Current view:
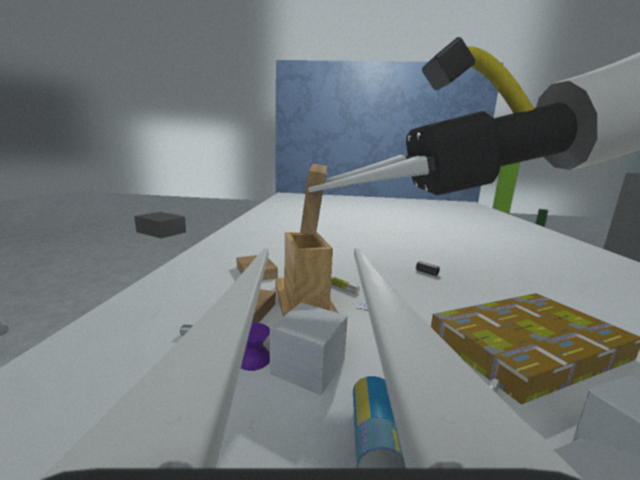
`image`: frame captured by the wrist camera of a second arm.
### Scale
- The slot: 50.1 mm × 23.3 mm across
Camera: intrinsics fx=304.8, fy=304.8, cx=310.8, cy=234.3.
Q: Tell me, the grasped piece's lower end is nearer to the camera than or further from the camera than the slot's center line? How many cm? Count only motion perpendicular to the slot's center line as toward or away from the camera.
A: Unclear from this view: probably between 0.60 cm nearer and 1.00 cm further. A closer look or another angle would help.

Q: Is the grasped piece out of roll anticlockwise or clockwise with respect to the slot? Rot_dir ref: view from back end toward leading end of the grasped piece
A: Clockwise

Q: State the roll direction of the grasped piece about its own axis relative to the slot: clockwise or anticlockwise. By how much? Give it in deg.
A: Clockwise, 17.3°

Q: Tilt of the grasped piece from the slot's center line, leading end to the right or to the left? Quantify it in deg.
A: Left, 6.2°

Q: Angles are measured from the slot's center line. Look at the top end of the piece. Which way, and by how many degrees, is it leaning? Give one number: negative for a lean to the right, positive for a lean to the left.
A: -6.2°

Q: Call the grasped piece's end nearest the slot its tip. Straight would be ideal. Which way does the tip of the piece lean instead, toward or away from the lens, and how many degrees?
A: Away from the lens, 6.7°

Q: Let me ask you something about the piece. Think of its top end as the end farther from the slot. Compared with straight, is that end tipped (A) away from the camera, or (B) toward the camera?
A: B
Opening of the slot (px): (306, 239)
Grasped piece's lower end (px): (309, 226)
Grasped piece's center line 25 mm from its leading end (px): (313, 202)
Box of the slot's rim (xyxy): [291, 232, 324, 247]
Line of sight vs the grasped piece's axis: 69.7°
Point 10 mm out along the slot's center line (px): (307, 230)
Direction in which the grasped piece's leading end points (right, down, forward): [-0.14, 0.92, 0.37]
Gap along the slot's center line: 1.23 cm
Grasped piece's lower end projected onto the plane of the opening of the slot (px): (309, 238)
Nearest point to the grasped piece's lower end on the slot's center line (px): (307, 227)
